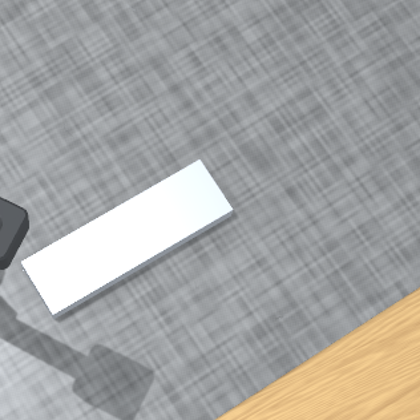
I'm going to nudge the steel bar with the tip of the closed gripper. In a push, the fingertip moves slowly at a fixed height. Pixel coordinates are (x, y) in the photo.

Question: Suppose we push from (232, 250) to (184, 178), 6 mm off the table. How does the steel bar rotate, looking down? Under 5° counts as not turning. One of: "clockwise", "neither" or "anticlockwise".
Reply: anticlockwise

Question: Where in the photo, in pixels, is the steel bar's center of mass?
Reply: (127, 238)
